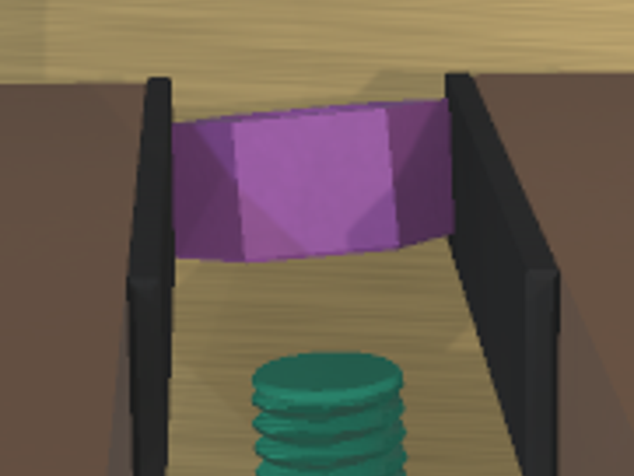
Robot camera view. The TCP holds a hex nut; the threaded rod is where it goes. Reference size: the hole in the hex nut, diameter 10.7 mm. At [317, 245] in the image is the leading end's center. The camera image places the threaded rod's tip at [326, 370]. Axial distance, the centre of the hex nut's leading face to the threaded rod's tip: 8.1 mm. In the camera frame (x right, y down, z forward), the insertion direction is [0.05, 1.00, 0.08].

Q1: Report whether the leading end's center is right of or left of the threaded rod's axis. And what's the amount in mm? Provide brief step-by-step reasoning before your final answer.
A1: Leading end at [317, 245], threaded rod at [326, 370]
Gap along the axis ≈ 8.1 mm
Pushed straight on, it lands at [323, 370]
Its miss has a component of 2.4 px left
Scale that way ≈ 15.73 px/mm
Offset = 2.4 / 15.73 = 0.2 mm
Final answer: Left, 0.2 mm

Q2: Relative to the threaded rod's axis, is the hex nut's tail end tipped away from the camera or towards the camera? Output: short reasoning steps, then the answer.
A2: Leading end at [317, 245]
10 mm back along its center line: [302, 88]
If it were straight, that would be at [309, 89]
The difference has a component of 3.2 px away from the camera
At about 2.42 px/mm, that's 3.2 / 2.42 = 1.3 mm
Its tail end leans asin(1.3 / 10) = 7° that way, so its leading end points towards the camera
Final answer: Away

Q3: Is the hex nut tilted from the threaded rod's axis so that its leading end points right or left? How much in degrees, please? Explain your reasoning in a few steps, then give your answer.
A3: Leading end at [317, 245]
10 mm back along its center line: [302, 88]
If it were straight, that would be at [309, 89]
The difference has a component of 6.7 px left
At about 15.81 px/mm, that's 6.7 / 15.81 = 0.4 mm
Its tail end leans asin(0.4 / 10) = 2° that way, so its leading end points right
Final answer: Right, 2 degrees

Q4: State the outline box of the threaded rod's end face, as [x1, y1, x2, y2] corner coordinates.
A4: [251, 350, 401, 392]

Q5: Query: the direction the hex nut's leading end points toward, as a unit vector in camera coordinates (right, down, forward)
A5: [0.09, 0.99, -0.05]

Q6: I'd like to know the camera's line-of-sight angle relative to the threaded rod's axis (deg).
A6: 74 degrees

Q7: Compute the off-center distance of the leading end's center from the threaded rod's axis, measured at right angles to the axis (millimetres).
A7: 0.2 mm
